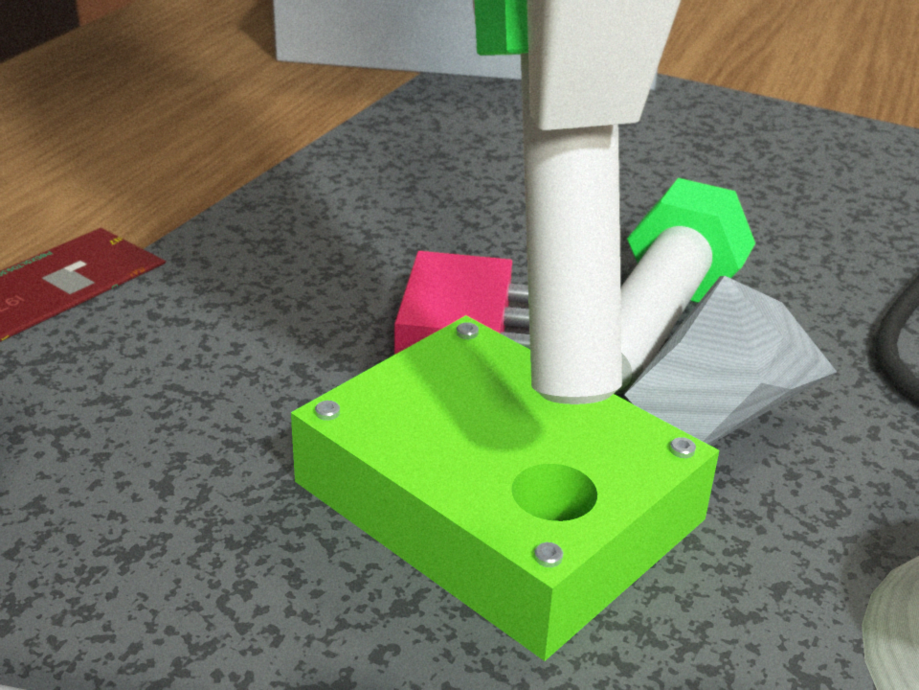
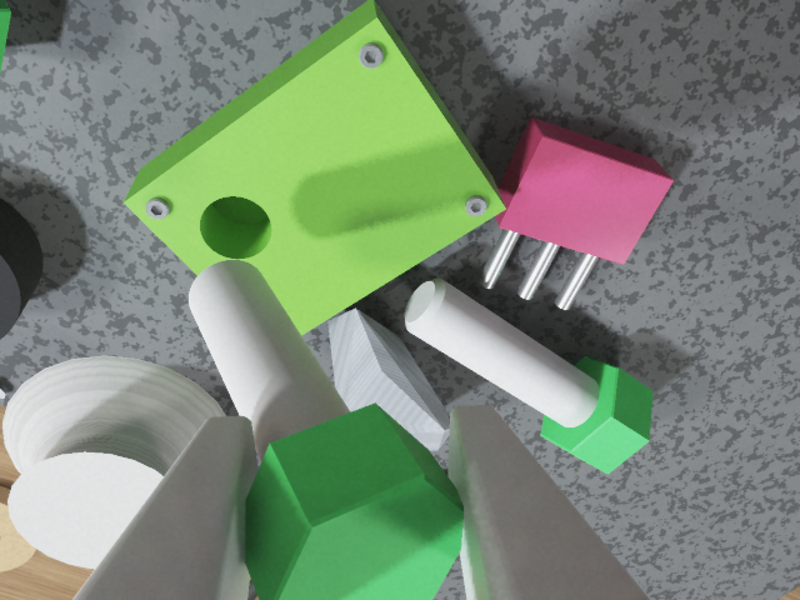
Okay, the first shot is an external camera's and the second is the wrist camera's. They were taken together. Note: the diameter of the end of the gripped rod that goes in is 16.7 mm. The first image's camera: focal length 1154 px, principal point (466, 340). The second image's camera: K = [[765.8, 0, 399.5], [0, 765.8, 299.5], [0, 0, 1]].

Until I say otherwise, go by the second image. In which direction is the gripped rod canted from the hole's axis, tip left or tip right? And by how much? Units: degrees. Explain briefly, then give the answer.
Tip at (225, 289)
50 mm back along its center line: (306, 437)
If it were straight, that would be at (191, 457)
The difference has a component of 109.4 px right
At about 6.17 px/mm, that's 109.4 / 6.17 = 17.7 mm
Its rear end leans asin(17.7 / 50) = 21° that way, so its tip points left
Answer: Left, 21 degrees
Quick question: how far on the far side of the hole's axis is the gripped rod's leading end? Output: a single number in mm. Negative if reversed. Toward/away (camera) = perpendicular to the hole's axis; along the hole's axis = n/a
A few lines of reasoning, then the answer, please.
The second image: tip at (225, 289), hole at (235, 228)
The first image: tip at (576, 394), hole at (554, 491)
Let g be the gap along the axis, d the offset away from the second image's camera, and s the offset to the right in the second image
s ≈ 0.5 mm
In the second image it looks 13.4 mm out along the axis: 0.48 g + 0.87 d = 13.4
In the first image it looks 18.2 mm out along the axis: 0.75 g + 0.05 d + 0.65 s = 18.2
Solving: g = 23.7 mm, d = 2.3 mm
Answer: 2.3
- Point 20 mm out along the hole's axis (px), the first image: (563, 410)
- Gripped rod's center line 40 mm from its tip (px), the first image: (571, 177)
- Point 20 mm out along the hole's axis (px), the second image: (226, 272)
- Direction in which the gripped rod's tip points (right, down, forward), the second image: [-0.44, -0.50, 0.74]
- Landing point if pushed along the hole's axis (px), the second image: (236, 237)
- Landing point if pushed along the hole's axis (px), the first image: (565, 490)
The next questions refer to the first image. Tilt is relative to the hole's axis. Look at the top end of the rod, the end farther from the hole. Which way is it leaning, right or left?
Left
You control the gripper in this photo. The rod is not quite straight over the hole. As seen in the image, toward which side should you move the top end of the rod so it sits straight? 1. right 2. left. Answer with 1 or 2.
1
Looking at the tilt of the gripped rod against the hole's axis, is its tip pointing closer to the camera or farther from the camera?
Closer
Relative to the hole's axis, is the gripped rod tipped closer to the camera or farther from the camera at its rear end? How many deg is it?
Farther, 20 degrees
